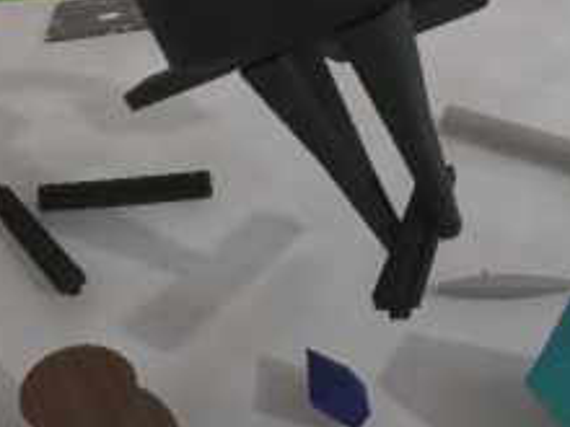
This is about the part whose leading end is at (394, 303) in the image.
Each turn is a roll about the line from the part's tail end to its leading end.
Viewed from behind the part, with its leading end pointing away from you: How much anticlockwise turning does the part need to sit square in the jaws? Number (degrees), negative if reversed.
-10.2
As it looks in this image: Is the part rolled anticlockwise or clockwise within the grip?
Clockwise
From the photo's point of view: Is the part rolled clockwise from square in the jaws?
Yes
